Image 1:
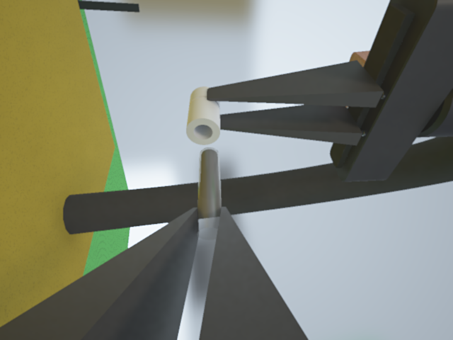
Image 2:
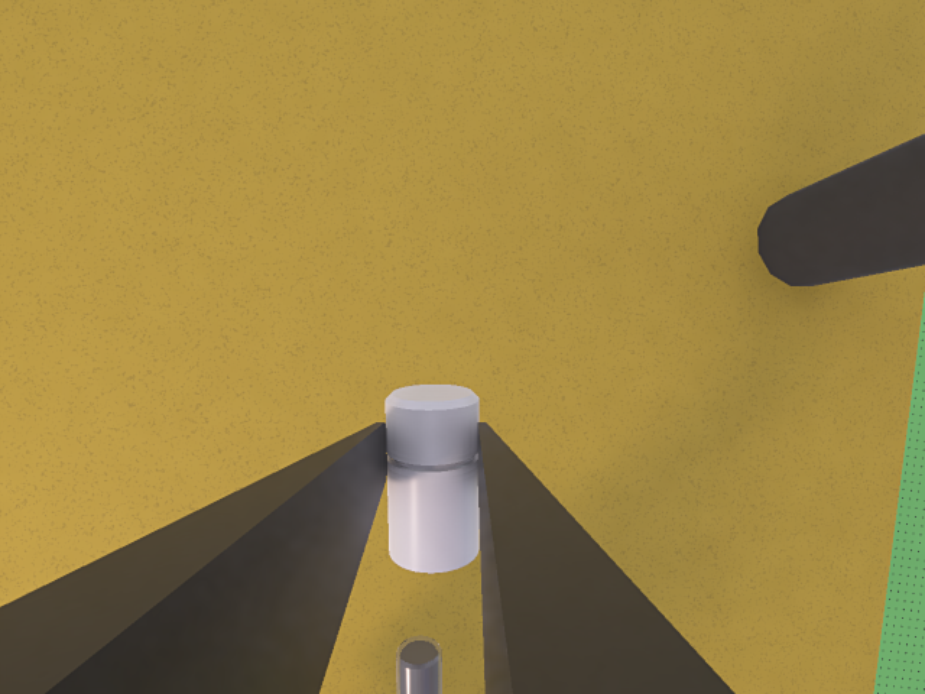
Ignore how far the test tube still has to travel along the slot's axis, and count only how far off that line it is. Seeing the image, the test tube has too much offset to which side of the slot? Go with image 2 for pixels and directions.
The left

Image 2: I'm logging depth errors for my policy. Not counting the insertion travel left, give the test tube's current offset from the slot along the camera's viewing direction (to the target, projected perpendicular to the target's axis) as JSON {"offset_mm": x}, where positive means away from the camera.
{"offset_mm": -4.8}

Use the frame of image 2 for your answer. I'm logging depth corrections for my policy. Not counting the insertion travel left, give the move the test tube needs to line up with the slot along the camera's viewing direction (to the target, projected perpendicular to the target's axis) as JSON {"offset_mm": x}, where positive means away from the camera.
{"offset_mm": 4.8}

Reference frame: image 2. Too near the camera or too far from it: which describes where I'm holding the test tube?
Too near the camera.
